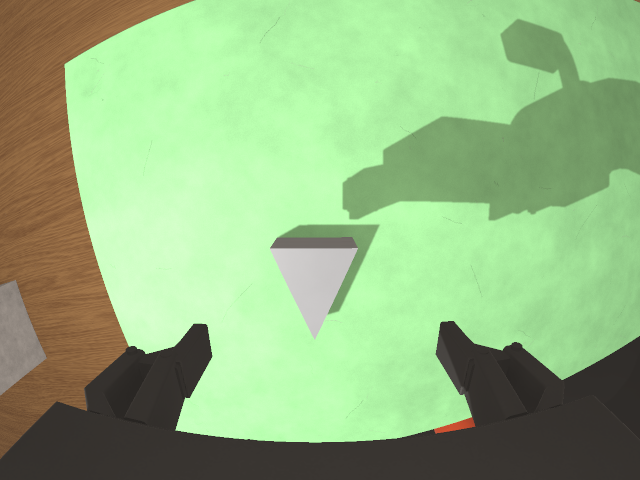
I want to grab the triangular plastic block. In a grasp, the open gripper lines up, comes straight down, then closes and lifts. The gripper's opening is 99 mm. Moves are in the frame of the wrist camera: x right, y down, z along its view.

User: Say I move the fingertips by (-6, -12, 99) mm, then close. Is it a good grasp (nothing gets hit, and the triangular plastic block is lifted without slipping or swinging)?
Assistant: No

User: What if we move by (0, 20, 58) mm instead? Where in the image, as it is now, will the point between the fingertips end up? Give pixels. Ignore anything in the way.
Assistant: (323, 344)

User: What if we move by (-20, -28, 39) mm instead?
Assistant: (285, 269)
